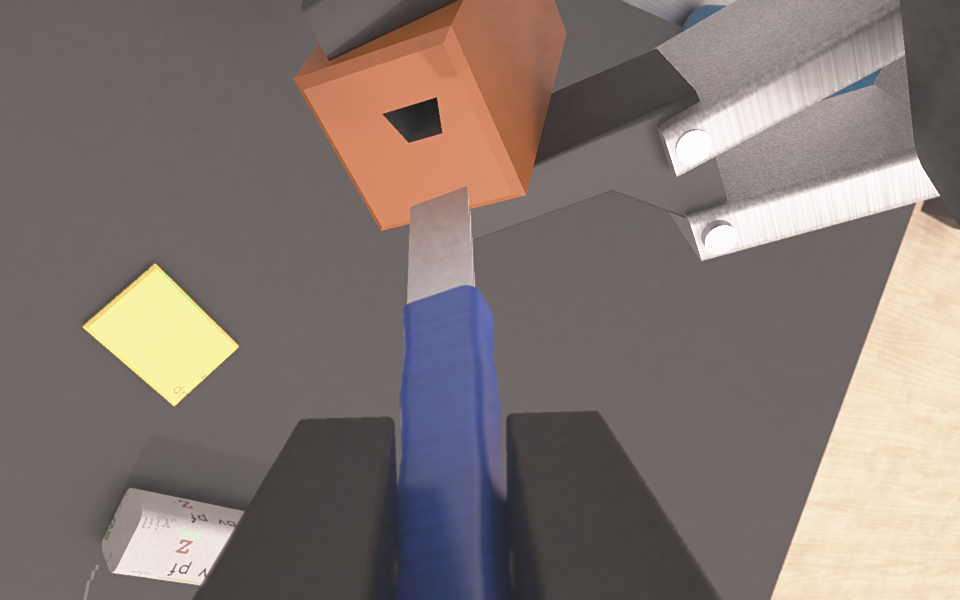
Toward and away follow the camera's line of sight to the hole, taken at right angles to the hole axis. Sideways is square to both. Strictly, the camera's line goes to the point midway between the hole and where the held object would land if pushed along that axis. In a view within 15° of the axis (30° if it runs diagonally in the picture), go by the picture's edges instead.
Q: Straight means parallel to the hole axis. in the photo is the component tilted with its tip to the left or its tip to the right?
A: left
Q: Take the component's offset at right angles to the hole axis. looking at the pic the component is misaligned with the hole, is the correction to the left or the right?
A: to the left
